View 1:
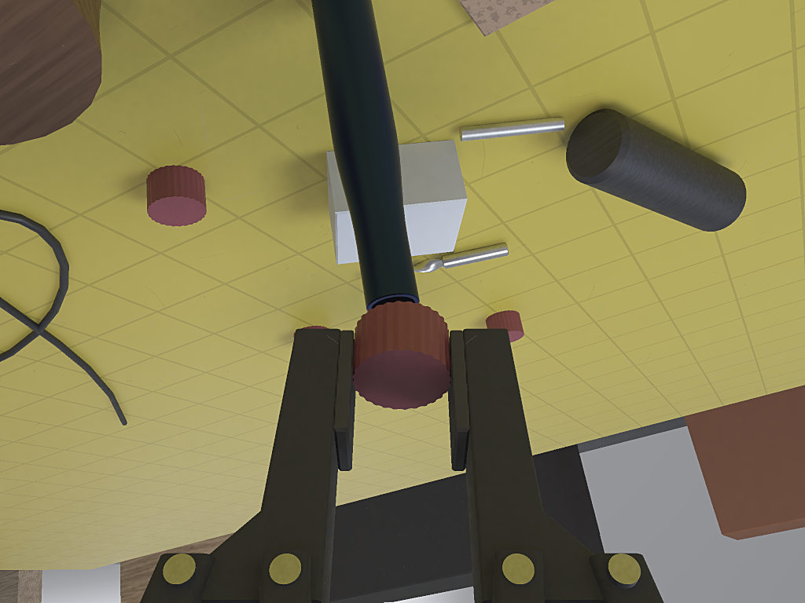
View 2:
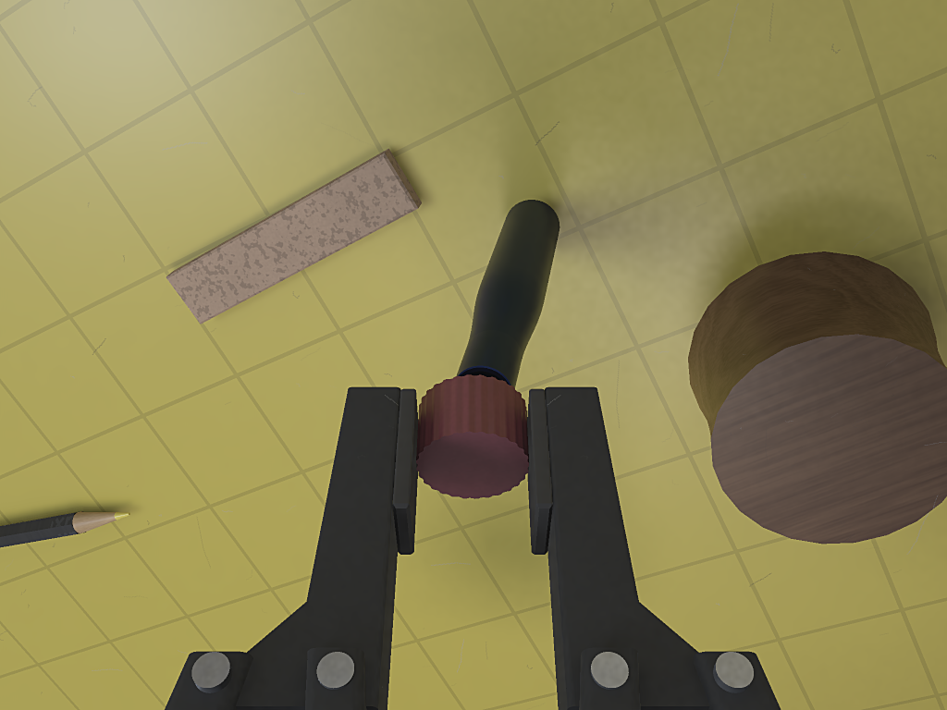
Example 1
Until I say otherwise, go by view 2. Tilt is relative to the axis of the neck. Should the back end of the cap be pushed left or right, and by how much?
Left, 13°
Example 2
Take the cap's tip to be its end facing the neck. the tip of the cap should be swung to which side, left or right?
right
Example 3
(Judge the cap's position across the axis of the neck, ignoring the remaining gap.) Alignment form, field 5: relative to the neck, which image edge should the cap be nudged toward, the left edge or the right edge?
Right edge
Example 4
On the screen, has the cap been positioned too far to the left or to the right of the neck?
It has been positioned too far to the left.
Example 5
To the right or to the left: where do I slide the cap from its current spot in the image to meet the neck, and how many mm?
To the right, 1 mm
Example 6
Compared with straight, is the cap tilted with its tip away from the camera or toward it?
It's tilted with its tip toward the camera.
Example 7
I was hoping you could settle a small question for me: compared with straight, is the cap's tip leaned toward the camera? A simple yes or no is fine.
Yes
